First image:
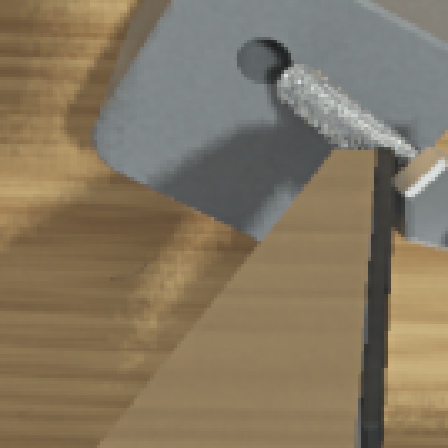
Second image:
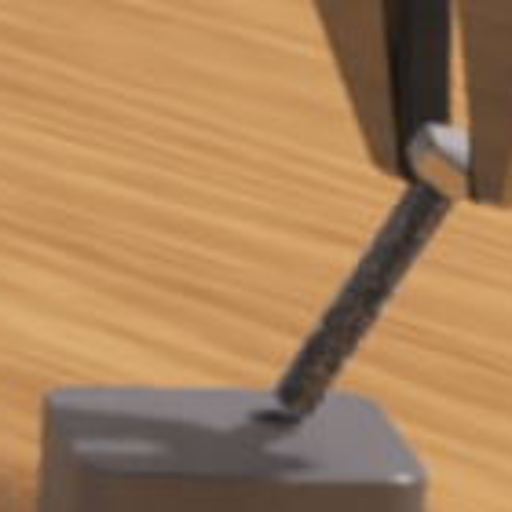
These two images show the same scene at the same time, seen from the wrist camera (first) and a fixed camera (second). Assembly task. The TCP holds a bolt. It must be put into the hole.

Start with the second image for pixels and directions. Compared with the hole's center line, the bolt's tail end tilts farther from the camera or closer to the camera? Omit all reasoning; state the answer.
Closer
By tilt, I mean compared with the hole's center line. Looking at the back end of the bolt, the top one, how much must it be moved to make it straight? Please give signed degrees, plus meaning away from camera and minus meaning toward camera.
+14°
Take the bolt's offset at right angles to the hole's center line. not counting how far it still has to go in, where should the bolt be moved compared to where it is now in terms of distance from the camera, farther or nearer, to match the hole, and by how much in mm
farther, 2.9 mm
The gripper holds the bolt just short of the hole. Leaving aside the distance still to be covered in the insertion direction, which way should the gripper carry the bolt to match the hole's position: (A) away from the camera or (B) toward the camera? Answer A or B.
A
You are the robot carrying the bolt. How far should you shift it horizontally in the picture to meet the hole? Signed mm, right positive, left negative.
-1.3 mm
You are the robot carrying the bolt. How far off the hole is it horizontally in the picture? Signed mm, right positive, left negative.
+1.3 mm
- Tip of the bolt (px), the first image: (297, 85)
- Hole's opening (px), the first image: (264, 61)
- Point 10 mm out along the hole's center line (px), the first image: (251, 129)
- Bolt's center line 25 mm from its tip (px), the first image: (439, 201)
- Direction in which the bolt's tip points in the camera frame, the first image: [-0.44, -0.32, 0.84]
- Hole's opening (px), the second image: (274, 417)
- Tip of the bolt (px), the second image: (291, 402)
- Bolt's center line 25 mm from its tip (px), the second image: (454, 161)
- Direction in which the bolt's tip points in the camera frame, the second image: [-0.48, 0.82, 0.32]
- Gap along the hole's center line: 2.1 mm
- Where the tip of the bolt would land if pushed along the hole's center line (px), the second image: (290, 428)
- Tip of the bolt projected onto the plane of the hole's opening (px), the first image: (299, 71)
